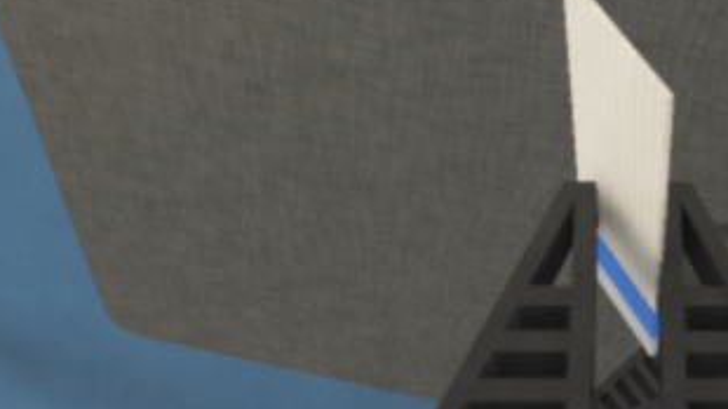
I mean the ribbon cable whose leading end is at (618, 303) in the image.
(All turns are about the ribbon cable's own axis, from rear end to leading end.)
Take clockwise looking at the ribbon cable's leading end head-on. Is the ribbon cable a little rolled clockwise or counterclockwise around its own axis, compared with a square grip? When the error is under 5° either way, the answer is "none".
clockwise

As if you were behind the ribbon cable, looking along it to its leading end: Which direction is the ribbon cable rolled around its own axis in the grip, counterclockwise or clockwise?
counterclockwise
